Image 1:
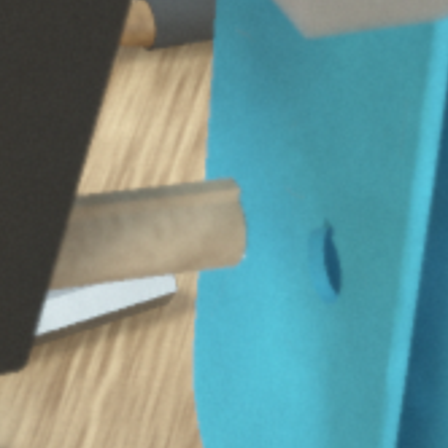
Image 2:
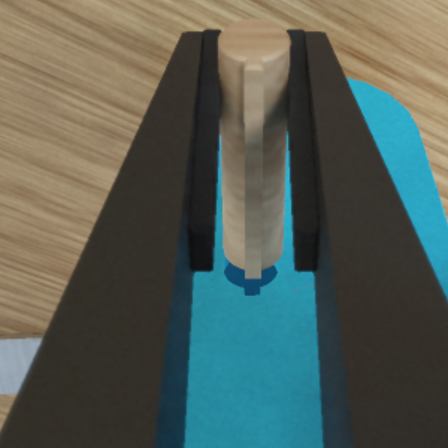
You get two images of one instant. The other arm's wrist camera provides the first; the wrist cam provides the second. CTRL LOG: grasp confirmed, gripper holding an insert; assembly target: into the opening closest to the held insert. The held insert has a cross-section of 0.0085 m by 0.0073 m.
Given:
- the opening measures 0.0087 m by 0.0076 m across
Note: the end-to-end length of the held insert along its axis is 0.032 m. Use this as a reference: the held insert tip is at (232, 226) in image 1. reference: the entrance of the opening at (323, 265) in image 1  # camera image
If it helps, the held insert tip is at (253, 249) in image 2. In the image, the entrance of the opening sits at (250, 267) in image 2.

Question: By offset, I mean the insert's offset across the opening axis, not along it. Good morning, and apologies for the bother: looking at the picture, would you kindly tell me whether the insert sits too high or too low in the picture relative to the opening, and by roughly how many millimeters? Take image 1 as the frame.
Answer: Too high, by 5.1 mm
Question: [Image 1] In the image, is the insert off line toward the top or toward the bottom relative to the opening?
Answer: Toward the top
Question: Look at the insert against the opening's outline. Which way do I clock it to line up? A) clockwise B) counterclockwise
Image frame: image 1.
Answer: B
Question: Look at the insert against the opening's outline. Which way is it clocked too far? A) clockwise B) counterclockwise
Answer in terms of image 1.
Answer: A
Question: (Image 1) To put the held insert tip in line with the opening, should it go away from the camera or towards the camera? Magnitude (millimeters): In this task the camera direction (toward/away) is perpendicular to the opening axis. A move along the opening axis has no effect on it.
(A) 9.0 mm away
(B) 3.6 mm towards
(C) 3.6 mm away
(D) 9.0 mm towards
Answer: C
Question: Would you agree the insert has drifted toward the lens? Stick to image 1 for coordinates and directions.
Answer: Yes
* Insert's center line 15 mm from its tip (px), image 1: (80, 245)
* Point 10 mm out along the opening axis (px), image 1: (228, 283)
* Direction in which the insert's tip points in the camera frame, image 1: [0.90, -0.17, 0.41]
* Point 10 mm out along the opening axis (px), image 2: (250, 213)
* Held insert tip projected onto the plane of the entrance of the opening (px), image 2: (253, 303)
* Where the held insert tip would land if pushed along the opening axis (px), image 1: (330, 209)
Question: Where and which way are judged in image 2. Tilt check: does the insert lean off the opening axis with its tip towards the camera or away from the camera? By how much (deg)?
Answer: Away, 3°
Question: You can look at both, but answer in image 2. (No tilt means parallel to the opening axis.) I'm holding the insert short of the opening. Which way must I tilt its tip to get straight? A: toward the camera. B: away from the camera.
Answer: A
